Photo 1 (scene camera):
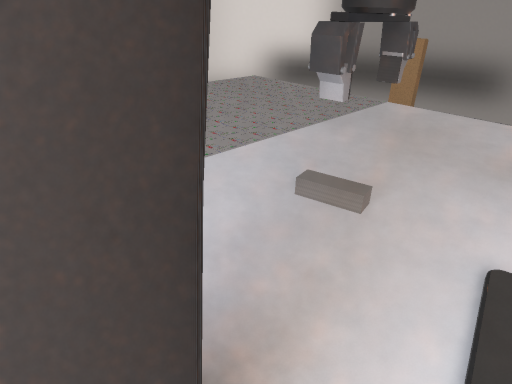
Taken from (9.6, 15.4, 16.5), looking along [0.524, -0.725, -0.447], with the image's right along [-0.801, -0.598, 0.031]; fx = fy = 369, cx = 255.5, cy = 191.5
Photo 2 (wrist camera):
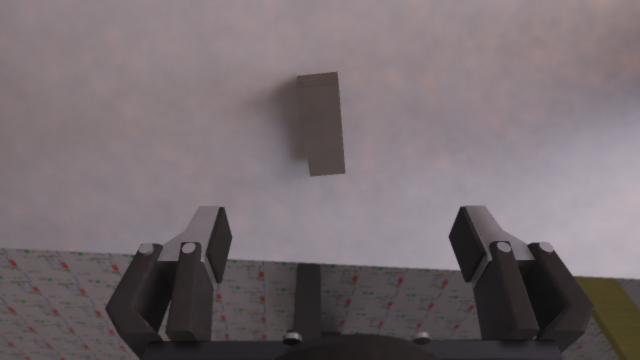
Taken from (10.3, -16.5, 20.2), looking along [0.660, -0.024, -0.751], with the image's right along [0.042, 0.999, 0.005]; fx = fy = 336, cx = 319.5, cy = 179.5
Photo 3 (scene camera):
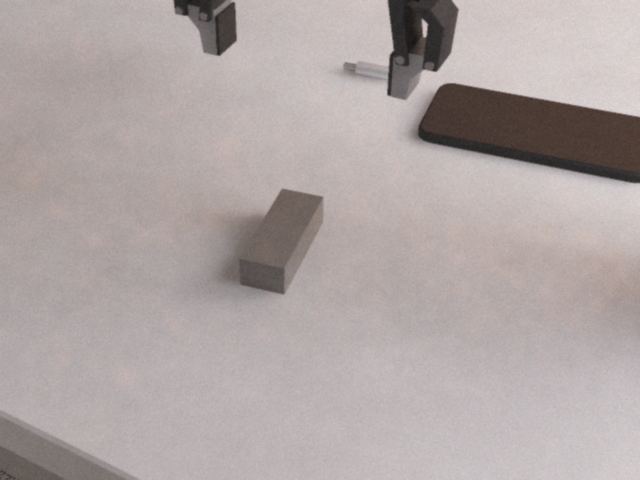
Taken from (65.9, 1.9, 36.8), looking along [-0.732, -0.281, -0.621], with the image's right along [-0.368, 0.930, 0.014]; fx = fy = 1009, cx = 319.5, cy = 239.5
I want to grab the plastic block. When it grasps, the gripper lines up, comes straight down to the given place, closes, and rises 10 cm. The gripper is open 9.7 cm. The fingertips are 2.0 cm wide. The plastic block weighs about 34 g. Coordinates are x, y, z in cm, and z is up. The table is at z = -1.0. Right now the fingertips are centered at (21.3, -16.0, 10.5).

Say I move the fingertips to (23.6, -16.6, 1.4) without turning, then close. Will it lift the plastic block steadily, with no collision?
No

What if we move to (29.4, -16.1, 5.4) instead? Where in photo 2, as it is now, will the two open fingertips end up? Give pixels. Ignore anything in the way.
(267, 245) and (404, 244)

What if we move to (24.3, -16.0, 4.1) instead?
(259, 177) and (412, 177)

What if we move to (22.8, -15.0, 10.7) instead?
(257, 248) and (470, 247)

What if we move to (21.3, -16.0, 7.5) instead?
(240, 176) and (435, 175)
